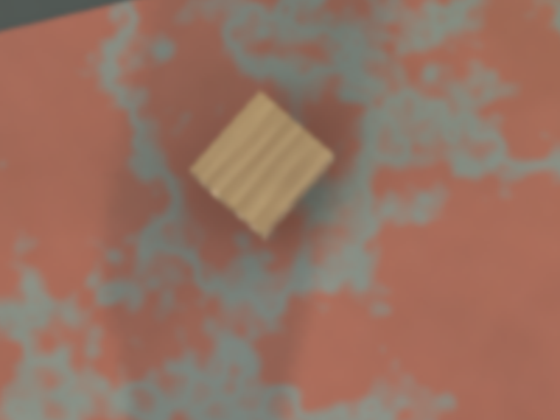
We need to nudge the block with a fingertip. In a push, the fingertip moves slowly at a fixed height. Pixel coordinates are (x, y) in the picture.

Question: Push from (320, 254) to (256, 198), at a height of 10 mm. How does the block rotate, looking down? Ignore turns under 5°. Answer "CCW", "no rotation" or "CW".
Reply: CW
